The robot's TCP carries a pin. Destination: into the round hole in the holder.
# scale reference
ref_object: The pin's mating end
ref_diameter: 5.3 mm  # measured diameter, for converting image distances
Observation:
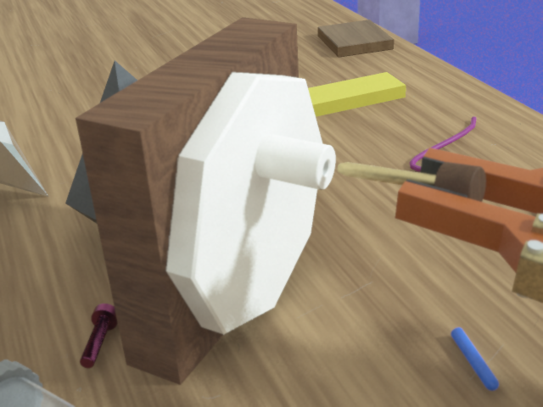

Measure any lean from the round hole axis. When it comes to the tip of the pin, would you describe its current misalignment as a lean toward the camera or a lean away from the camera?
Away

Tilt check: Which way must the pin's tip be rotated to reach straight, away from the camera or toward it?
The tip must be rotated 8° toward the camera.

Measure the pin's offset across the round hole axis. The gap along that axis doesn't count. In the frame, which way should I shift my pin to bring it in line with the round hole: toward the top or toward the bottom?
bottom

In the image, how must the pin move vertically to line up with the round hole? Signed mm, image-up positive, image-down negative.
-1.0 mm

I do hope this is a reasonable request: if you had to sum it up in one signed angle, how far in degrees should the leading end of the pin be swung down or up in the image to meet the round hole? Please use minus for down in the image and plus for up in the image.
+2°

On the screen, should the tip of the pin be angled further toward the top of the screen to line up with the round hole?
Yes
